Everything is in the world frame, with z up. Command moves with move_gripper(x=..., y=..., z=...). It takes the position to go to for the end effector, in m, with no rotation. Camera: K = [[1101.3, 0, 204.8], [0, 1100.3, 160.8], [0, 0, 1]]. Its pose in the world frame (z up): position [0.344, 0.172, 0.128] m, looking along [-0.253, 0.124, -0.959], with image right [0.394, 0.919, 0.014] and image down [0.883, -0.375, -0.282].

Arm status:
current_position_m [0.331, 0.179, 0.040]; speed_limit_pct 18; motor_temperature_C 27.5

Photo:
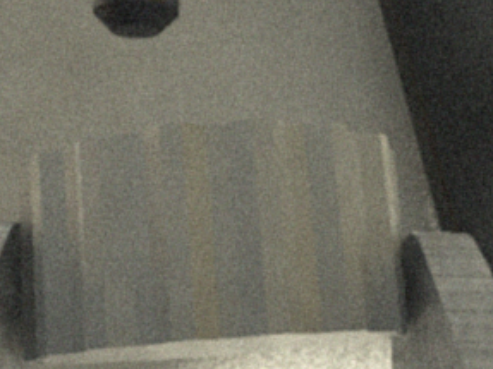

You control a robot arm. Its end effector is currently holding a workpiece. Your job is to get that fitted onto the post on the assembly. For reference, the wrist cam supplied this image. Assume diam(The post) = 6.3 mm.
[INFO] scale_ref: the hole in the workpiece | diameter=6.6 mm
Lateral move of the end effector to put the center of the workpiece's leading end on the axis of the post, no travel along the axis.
move_gripper(x=0.330, y=0.174, z=0.049)

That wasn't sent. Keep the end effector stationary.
move_gripper(x=0.331, y=0.179, z=0.040)
